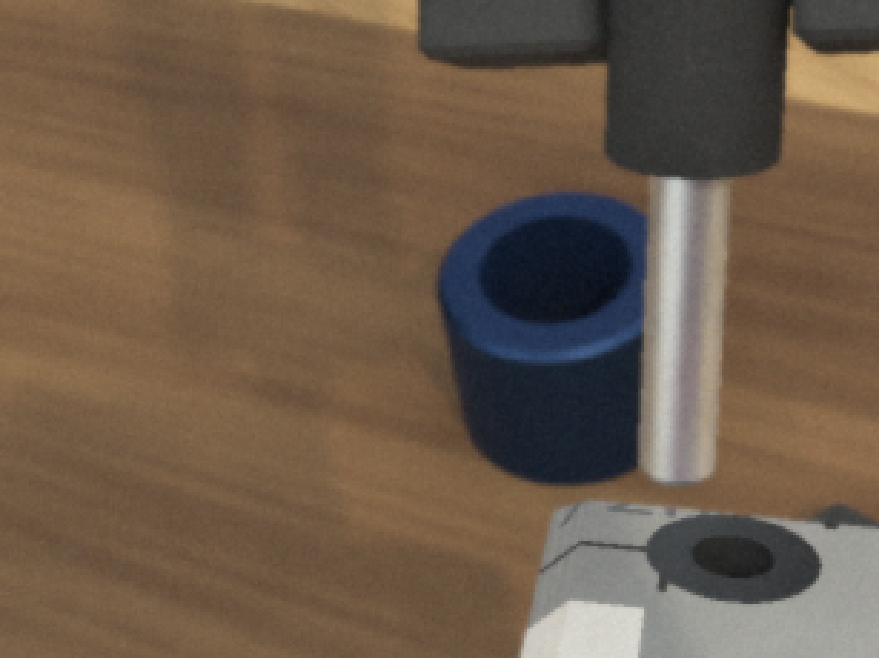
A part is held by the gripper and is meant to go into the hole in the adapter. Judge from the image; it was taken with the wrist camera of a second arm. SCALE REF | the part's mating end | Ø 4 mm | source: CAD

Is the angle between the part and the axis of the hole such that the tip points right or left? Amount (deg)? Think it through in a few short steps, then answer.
Tip at [676, 474]
20 mm back along its center line: [693, 114]
If it were straight, that would be at [705, 116]
The difference has a component of 12.0 px left
At about 20.48 px/mm, that's 12.0 / 20.48 = 0.6 mm
Its rear end leans asin(0.6 / 20) = 2° that way, so its tip points right
Final answer: right, 2°
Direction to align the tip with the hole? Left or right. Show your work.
Tip at [676, 474], hole at [732, 557]
Gap along the axis ≈ 6.3 mm
Pushed straight in, it lands at [668, 575]
Its miss has a component of 62.7 px left
Scale that way ≈ 18.36 px/mm
Offset = 62.7 / 18.36 = 3.4 mm
Final answer: right
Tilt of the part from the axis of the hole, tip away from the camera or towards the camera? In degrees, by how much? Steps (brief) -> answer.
Tip at [676, 474]
20 mm back along its center line: [693, 114]
If it were straight, that would be at [705, 116]
The difference has a component of 1.9 px away from the camera
At about 5.99 px/mm, that's 1.9 / 5.99 = 0.3 mm
Its rear end leans asin(0.3 / 20) = 1° that way, so its tip points towards the camera
Final answer: towards, 1°
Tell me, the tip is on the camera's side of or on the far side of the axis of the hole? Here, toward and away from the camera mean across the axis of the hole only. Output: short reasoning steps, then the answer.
Tip at [676, 474], hole at [732, 557]
Gap along the axis ≈ 6.3 mm
Pushed straight in, it lands at [668, 575]
Its miss has a component of 25.4 px towards the camera
Scale that way ≈ 9.11 px/mm
Offset = 25.4 / 9.11 = 2.8 mm
Final answer: camera's side
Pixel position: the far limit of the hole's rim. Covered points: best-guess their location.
[733, 537]
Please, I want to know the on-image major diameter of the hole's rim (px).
84 px
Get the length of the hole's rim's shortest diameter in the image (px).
41 px
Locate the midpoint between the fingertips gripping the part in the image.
[705, 52]
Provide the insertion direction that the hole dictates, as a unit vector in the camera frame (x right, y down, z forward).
[0.00, 0.91, 0.41]
